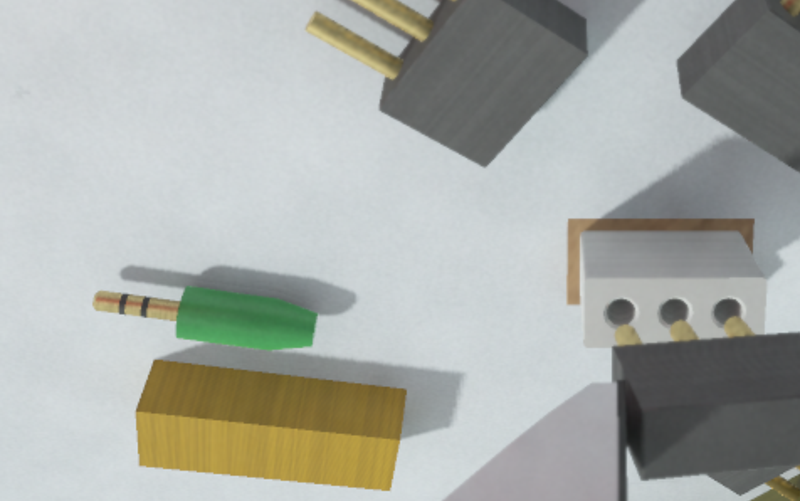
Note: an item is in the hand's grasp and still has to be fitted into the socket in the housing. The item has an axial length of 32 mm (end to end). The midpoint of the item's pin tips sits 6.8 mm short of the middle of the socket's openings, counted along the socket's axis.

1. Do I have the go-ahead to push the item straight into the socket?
Not yet. Tilt the item's rear end 7° left, pivoting on its tip. Then push it straight in.
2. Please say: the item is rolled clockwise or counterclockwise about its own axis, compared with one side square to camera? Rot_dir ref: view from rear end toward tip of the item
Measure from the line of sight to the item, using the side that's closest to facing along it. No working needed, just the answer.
clockwise
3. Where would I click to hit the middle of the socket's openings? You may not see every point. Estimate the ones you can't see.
(675, 313)
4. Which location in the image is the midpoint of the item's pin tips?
(680, 330)
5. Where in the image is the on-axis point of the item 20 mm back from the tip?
(720, 391)
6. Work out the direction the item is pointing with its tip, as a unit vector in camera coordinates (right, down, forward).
[-0.19, -0.26, 0.95]
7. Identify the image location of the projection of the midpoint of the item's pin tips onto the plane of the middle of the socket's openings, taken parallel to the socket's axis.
(675, 312)
